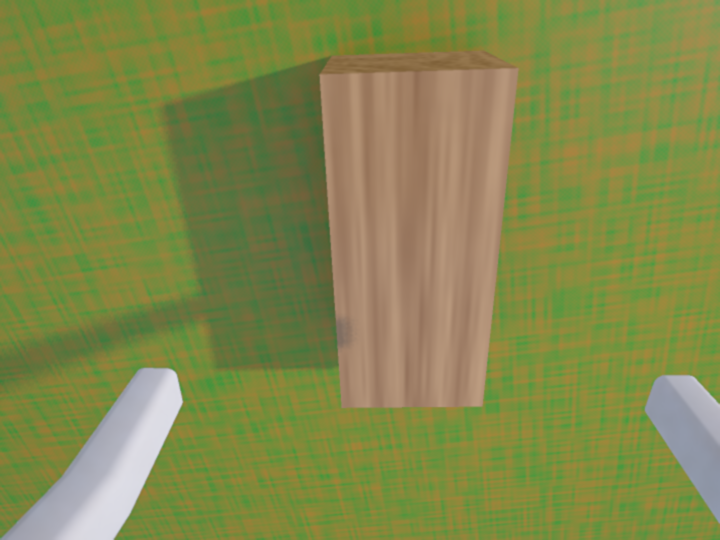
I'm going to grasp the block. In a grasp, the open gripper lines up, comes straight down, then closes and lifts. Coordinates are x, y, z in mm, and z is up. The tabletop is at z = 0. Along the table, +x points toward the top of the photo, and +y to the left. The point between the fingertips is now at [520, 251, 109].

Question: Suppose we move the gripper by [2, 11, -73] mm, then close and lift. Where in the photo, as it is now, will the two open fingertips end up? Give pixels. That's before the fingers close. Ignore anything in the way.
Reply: [216, 244] and [521, 246]

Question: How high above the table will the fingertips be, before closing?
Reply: 36 mm

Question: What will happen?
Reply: It's held firmly, and lifts cleanly.

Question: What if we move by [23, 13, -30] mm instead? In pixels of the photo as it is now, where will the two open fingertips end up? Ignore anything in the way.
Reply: [152, 242] and [566, 246]
